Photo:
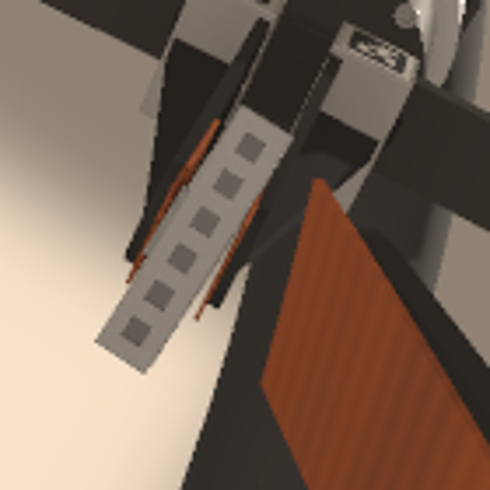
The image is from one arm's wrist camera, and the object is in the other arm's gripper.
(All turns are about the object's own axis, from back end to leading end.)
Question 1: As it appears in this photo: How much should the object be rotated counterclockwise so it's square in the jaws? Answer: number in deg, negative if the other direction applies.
+5

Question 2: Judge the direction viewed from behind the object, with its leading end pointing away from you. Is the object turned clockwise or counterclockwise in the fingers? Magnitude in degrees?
Counterclockwise, 5 deg

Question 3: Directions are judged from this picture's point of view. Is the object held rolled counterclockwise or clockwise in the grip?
Clockwise

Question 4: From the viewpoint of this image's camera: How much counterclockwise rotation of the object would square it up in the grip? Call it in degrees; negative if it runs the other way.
+5
